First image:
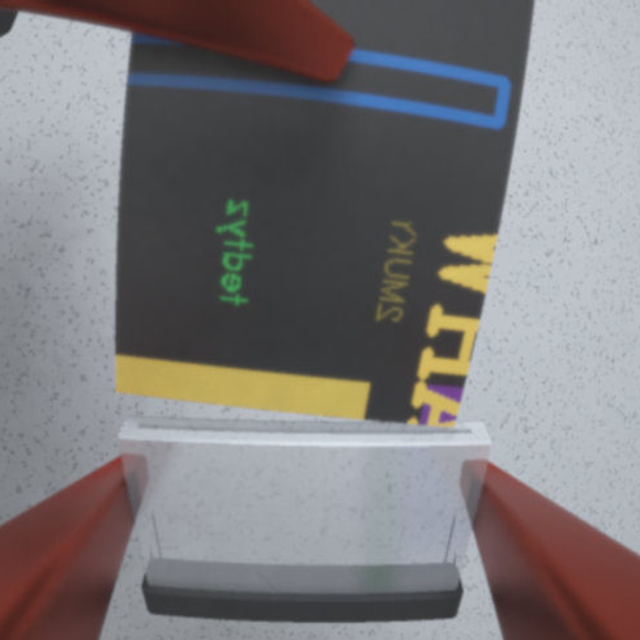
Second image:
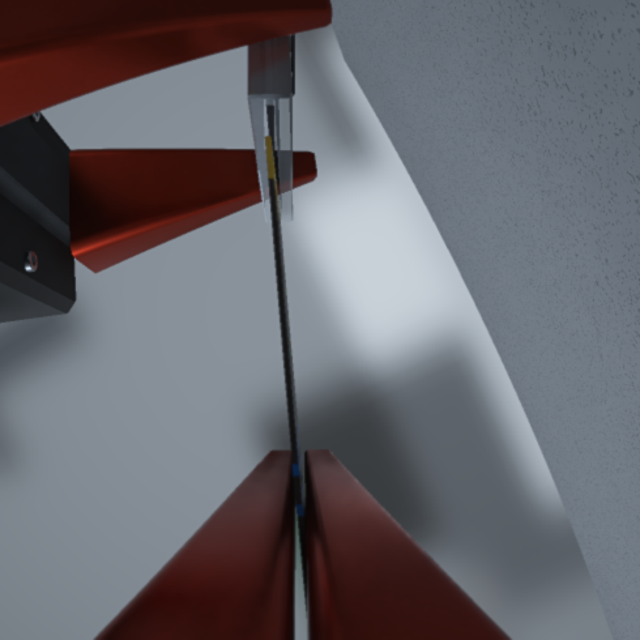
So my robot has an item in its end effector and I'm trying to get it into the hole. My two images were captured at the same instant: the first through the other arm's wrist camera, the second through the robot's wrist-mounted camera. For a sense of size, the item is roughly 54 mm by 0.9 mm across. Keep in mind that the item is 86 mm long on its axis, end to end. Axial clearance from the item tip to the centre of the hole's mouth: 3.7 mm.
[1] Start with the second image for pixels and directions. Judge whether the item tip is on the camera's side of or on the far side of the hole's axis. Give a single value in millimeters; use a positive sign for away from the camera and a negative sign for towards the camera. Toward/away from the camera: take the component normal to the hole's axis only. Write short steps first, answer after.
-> The second image: tip at (274, 186), hole at (275, 174)
The first image: tip at (286, 411), hole at (304, 431)
Let g be the gap along the axis, d the offset away from the second image's camera, and s the offset to the right in the second image
s ≈ -0.3 mm
In the second image it looks 2.3 mm out along the axis: 0.92 g + 0.39 d = 2.3
In the first image it looks -2.9 mm across the axis (right is positive): 1.0 d + 0.02 s = -2.9
Solving: g = 3.7 mm, d = -2.9 mm
So: -2.9

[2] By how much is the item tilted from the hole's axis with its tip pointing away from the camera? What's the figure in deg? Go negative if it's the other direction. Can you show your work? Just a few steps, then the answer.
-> If it were straight, the item would be seen about 68° from end-on
It's seen about 74° from end-on
Its back end leans 74 - 68 = 6° away from the camera, so its tip points towards the camera
So: -6

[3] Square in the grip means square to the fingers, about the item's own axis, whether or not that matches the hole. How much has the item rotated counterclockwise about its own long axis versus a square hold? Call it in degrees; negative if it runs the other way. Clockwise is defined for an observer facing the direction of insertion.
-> 0

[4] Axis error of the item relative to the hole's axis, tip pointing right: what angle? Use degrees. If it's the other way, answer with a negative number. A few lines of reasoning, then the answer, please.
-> Tip at (274, 186)
50 mm back along its center line: (297, 455)
If it were straight, that would be at (281, 459)
The difference has a component of 16.5 px right
At about 5.6 px/mm, that's 16.5 / 5.6 = 2.9 mm
Its back end leans asin(2.9 / 50) = 3° that way, so its tip points left
So: -3

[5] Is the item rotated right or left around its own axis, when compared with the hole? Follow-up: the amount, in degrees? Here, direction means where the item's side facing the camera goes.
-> left, 1°
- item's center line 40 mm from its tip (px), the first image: (318, 148)
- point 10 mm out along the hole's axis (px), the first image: (305, 376)
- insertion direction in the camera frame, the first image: [-0.02, 0.91, 0.41]
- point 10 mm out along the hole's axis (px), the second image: (276, 222)
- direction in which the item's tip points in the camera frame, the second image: [-0.09, -0.99, 0.07]
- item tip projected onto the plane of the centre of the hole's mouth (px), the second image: (274, 168)
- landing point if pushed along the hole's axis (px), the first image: (286, 431)

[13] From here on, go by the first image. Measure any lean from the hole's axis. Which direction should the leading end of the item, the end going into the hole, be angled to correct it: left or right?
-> right

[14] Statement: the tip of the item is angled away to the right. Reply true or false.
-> false

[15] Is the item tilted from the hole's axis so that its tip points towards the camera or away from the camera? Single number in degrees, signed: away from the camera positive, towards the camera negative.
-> -3

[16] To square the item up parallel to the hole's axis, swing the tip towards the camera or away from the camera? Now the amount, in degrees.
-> away, 3°
